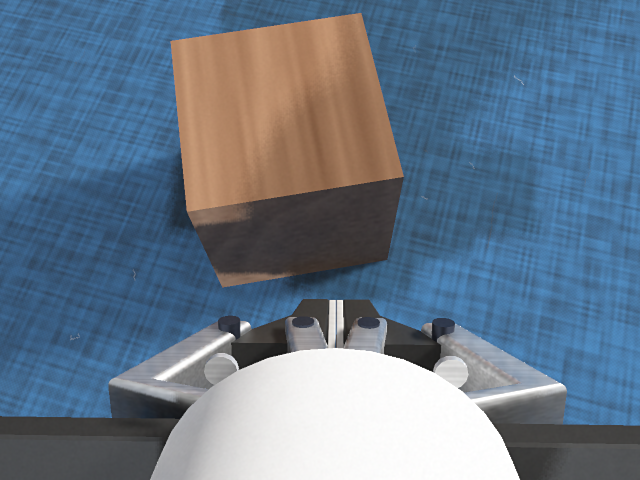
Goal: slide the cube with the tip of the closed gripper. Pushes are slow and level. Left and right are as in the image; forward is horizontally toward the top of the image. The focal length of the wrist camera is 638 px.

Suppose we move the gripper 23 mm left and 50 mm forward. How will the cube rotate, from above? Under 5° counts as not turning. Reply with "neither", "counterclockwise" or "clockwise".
clockwise

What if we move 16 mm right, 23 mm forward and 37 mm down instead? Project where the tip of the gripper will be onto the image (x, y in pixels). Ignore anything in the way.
[386, 301]

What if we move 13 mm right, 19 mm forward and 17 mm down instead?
[380, 289]
